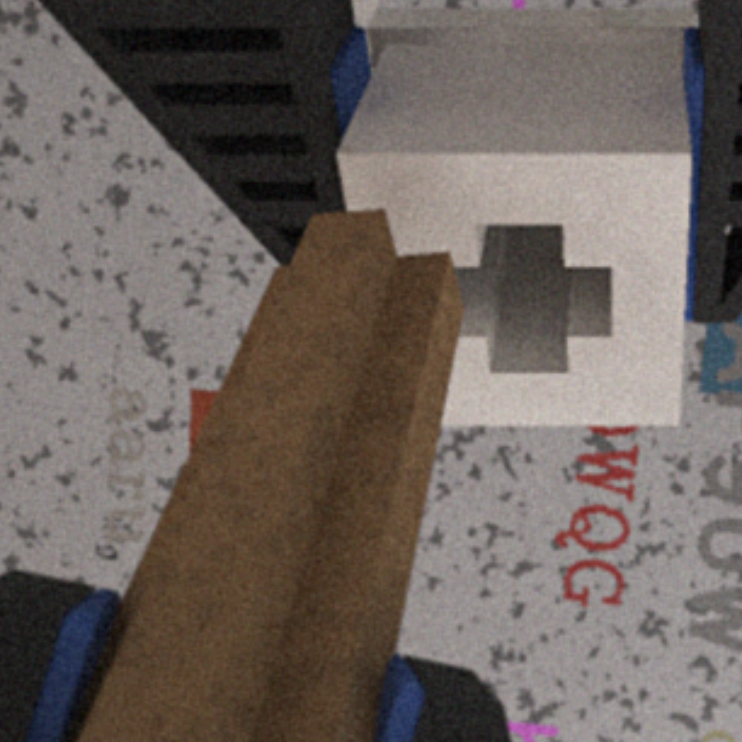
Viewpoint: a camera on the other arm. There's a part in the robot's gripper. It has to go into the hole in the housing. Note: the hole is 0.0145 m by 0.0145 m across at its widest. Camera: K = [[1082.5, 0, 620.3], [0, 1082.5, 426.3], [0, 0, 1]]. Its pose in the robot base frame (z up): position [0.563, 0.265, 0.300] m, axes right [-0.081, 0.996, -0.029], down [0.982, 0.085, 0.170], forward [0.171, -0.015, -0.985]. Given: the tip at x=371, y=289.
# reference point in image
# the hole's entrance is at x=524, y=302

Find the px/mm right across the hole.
12.2

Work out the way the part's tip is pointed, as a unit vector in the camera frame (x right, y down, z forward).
[0.00, -0.64, 0.77]

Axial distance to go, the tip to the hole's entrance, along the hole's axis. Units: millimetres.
7.2 mm

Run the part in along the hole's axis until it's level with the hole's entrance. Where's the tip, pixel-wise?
x=387, y=239

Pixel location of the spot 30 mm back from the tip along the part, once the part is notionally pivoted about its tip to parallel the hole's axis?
x=269, y=602

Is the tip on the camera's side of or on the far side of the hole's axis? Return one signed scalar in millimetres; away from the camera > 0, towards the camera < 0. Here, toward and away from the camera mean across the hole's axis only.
-2.8

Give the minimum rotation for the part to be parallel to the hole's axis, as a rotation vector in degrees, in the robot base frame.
[0, 0, 0]

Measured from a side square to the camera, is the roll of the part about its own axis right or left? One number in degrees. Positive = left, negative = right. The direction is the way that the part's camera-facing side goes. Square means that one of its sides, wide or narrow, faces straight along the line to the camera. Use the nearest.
28.7

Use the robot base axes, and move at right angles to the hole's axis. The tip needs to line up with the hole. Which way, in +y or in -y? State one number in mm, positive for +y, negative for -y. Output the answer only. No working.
10.7

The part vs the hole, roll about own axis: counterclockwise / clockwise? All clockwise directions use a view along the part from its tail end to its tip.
counterclockwise

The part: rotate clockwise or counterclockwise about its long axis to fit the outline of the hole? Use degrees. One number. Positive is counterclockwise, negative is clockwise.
-5.7

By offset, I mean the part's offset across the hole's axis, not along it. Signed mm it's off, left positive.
11.6 mm

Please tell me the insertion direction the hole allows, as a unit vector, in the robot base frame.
[-0.50, -0.07, -0.86]
